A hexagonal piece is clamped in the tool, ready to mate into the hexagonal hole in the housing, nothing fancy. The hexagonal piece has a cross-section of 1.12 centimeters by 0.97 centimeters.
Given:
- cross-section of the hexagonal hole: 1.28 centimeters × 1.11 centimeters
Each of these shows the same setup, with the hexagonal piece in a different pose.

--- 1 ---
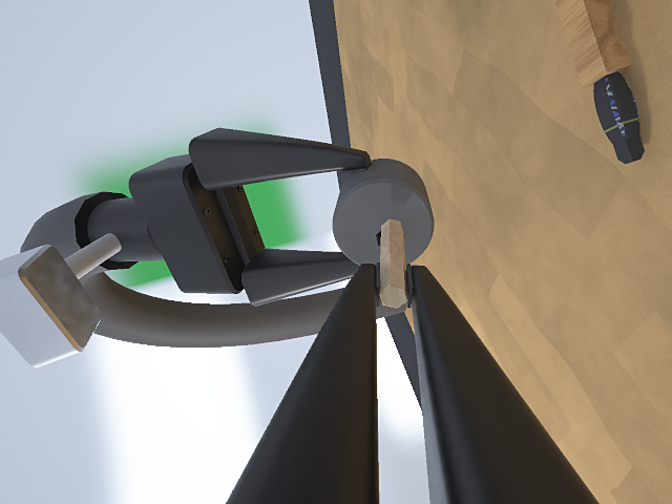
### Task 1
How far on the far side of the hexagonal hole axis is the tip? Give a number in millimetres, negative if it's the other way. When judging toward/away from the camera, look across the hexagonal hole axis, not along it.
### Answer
-8.5
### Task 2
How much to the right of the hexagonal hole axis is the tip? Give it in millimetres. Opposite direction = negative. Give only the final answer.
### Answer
2.6

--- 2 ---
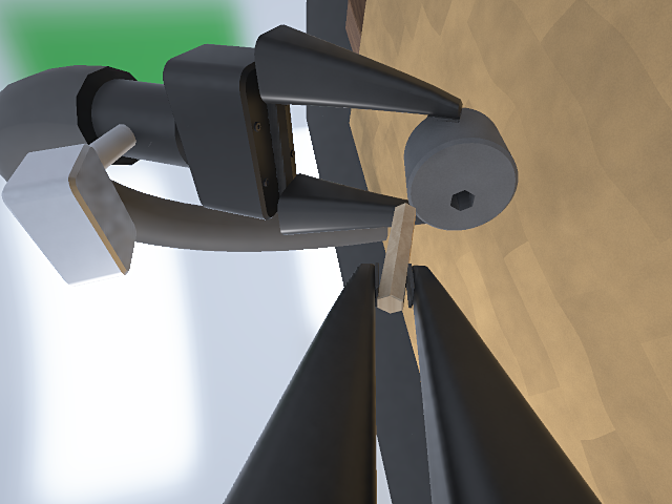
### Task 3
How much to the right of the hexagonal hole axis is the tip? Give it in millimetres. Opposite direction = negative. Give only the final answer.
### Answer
-27.6

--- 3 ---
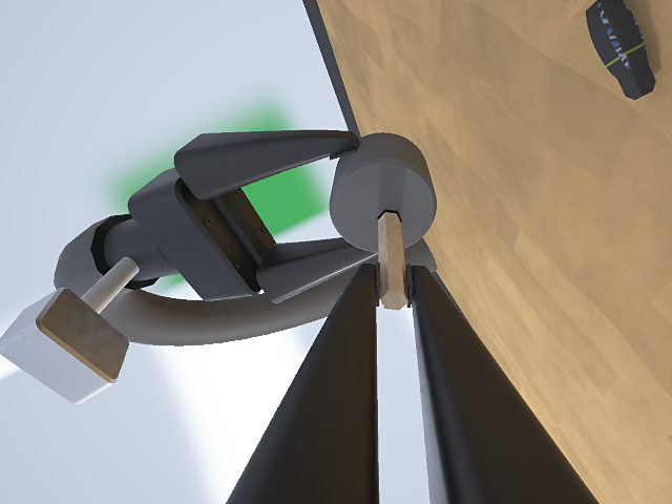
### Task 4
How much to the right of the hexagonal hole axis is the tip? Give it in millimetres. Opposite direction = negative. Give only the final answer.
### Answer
-0.1

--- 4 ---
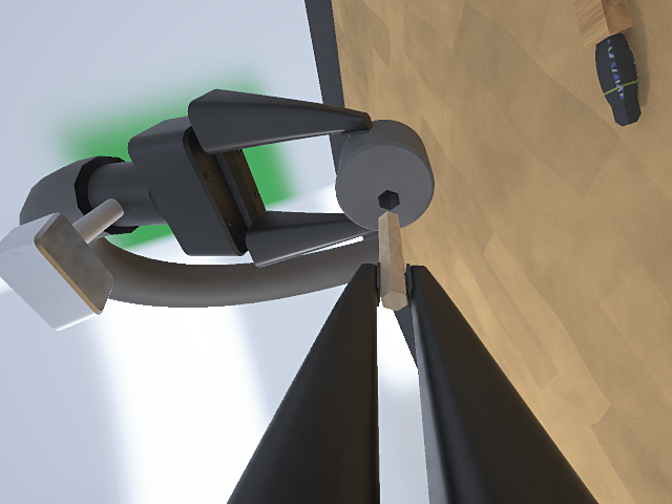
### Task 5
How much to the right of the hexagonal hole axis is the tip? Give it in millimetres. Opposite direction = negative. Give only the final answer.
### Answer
-0.7

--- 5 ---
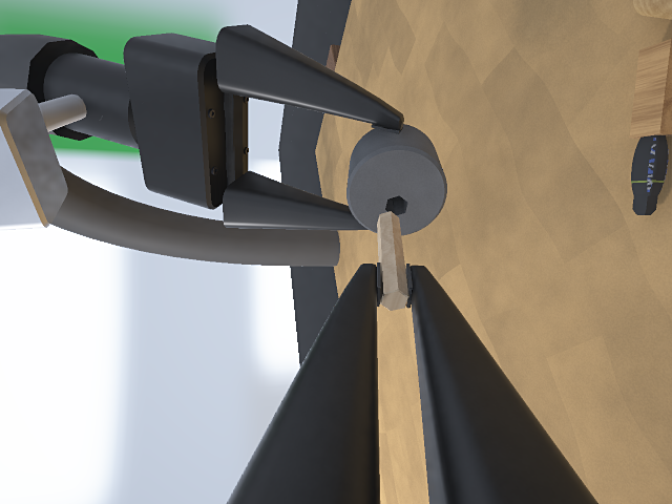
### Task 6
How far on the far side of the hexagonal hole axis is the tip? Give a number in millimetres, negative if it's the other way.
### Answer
-2.4
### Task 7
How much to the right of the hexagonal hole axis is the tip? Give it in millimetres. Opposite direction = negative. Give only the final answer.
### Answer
-5.0
